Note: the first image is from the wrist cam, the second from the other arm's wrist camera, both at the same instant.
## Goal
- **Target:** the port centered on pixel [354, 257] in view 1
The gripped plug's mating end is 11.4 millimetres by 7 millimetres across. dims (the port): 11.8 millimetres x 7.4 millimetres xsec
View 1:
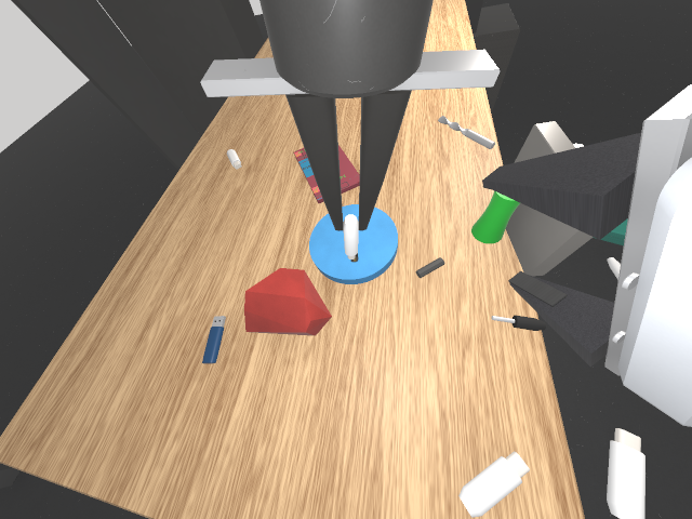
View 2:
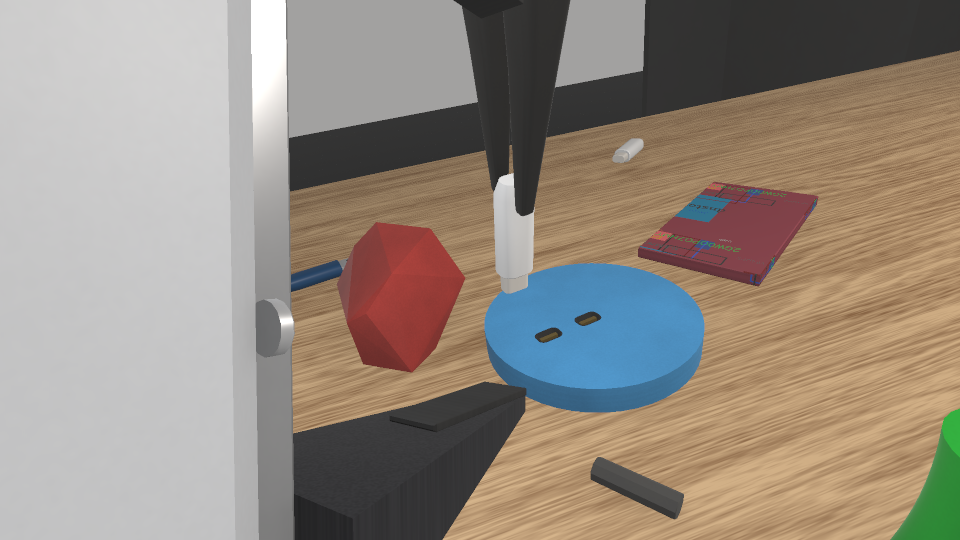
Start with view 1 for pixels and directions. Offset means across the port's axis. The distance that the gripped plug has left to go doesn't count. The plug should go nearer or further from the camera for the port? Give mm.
Further, 16.2 mm.

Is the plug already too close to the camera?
Yes

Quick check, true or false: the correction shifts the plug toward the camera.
False

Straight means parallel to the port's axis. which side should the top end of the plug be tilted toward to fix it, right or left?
left

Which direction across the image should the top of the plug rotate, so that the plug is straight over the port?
Left
